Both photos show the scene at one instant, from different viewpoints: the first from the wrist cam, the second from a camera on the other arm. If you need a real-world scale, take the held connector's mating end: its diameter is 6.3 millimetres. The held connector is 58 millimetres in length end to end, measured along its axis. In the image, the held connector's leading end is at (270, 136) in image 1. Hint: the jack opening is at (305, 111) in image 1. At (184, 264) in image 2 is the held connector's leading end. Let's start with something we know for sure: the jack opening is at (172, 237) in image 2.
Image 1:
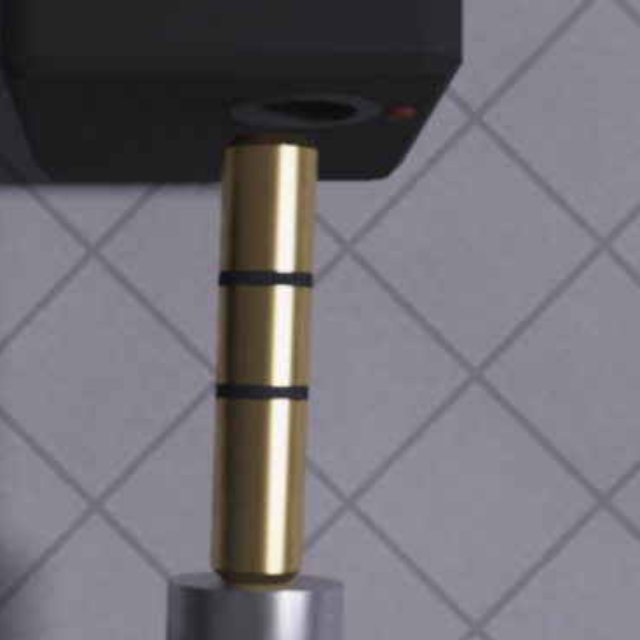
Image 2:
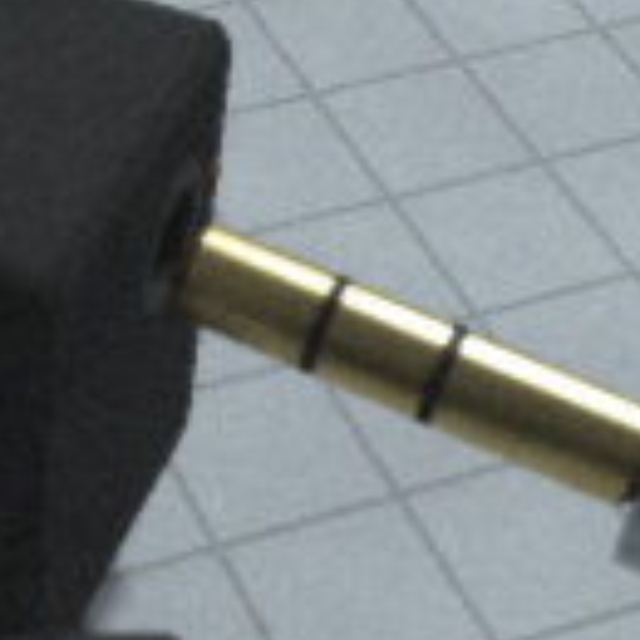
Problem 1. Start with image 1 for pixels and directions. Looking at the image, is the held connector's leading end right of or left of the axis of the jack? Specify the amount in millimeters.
2.3 mm left
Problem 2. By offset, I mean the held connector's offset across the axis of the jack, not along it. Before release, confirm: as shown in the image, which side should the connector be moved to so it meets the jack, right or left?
Right
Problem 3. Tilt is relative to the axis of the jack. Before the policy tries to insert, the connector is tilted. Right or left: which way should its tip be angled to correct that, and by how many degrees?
Left, 2 degrees
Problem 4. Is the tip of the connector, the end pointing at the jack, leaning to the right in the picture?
Yes
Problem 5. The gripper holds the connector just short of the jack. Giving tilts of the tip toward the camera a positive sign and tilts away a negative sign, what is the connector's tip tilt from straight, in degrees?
+5°
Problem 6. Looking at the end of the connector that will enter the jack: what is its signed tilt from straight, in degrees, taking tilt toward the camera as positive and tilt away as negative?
5°
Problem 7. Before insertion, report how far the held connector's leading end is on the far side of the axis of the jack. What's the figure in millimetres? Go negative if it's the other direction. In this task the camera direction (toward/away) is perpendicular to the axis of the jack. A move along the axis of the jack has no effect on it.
-0.5
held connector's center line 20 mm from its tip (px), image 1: (260, 435)
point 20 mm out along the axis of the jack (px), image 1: (304, 411)
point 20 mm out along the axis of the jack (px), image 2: (482, 338)
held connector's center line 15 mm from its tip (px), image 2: (411, 361)
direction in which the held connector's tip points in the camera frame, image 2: [-0.89, -0.39, 0.26]
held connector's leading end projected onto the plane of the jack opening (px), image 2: (159, 256)
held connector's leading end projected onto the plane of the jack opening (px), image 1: (270, 110)
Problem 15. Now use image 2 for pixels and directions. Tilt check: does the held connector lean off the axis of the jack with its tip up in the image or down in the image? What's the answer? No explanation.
up
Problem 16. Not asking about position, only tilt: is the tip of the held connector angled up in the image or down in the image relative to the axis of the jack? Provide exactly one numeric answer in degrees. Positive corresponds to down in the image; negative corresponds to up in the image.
-5
